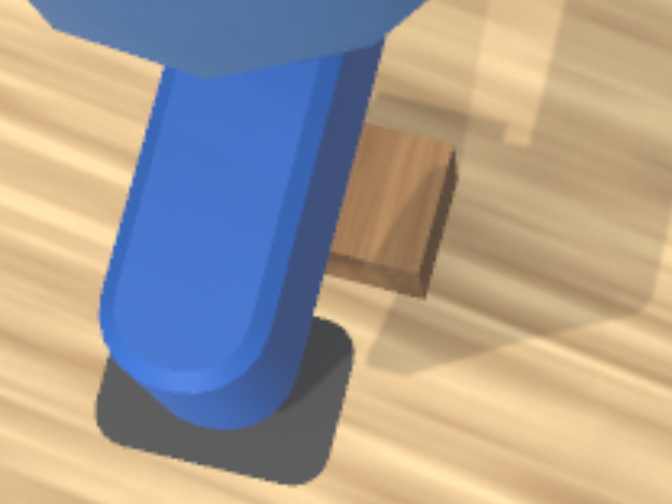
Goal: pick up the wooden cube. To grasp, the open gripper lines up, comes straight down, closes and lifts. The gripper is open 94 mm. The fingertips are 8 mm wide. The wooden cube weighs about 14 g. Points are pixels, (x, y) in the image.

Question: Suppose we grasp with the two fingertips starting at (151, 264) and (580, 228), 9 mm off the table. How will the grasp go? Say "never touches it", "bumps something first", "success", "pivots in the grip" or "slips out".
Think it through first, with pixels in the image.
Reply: Way in: clear.
The fingers overlap it by 19 mm from their tips.
Width at the pads: 32 mm
Once gripped, the pads press on it about 10° from head-on.
Weight: about 14 g
Center of mass: (374, 208), 8 mm horizontally from the middle of where it's gripped
The pads can hold that.
Answer: success
